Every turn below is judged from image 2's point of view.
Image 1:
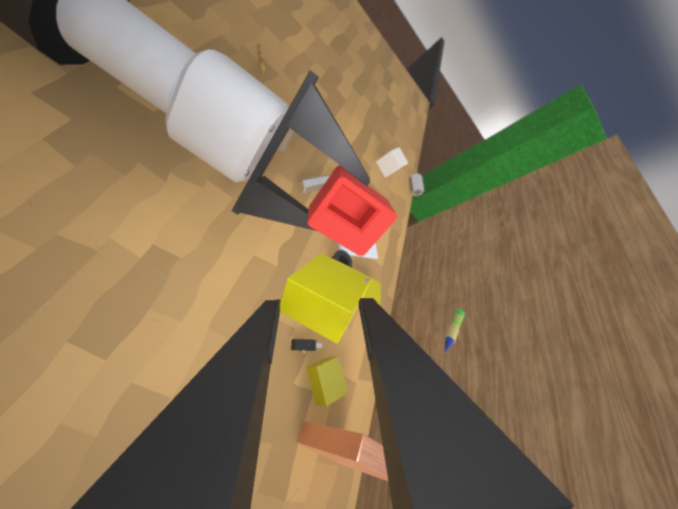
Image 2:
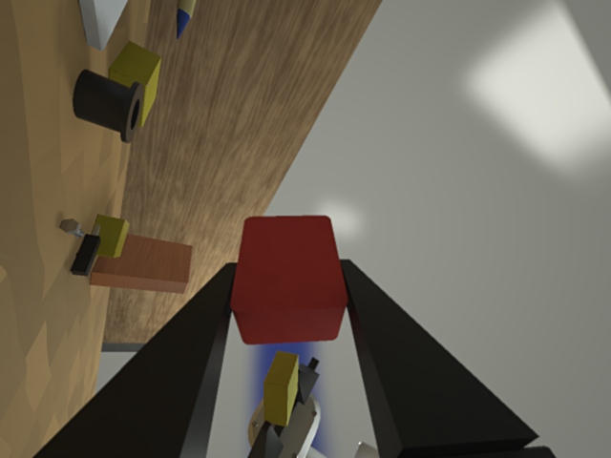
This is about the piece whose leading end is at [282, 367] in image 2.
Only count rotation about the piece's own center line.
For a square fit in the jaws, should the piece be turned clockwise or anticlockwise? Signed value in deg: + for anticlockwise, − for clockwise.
-20
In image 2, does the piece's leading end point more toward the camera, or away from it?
toward
